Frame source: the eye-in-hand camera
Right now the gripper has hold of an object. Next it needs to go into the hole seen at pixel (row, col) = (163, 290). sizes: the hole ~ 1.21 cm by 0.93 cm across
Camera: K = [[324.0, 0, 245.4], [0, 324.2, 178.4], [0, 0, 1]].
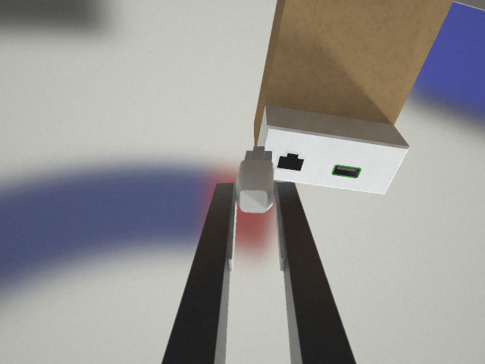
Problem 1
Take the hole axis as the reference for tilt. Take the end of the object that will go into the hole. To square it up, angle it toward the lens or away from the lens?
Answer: Toward the lens
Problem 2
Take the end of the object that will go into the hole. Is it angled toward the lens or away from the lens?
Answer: Away from the lens
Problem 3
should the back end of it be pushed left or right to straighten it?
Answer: right
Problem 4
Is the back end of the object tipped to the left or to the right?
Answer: left
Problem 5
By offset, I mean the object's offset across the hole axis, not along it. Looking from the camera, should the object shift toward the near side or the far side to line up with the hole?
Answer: Far side
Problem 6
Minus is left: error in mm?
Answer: -14.2 mm
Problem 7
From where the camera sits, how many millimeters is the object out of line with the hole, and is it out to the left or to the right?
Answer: 14.2 mm, to the left
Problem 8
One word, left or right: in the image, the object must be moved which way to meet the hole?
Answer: right
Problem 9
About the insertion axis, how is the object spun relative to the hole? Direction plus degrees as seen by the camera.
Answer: CCW 10.6°
